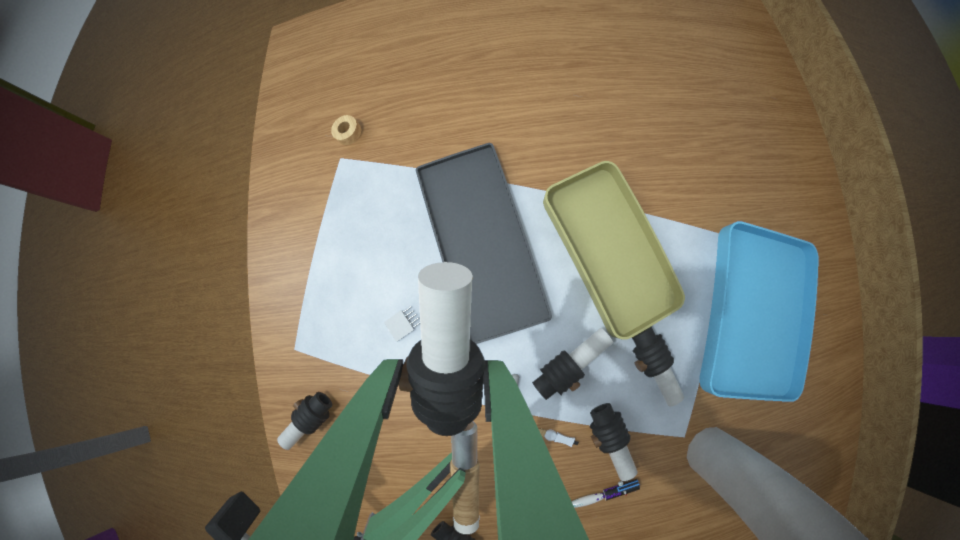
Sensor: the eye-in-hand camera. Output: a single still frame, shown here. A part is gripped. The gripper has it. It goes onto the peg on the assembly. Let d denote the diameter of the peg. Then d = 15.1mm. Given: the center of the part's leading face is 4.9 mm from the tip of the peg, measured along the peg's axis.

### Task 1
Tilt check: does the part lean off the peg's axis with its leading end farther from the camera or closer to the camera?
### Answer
Farther
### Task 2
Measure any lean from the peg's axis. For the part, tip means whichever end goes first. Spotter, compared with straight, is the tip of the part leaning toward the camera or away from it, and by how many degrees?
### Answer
Away from the camera, 14°
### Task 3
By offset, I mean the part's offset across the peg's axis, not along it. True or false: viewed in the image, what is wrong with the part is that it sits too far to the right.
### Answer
False
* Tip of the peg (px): [463, 424]
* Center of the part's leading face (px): [446, 418]
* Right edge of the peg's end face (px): [473, 424]
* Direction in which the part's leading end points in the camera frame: [-0.05, 0.86, 0.51]
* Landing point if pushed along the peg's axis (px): [447, 425]
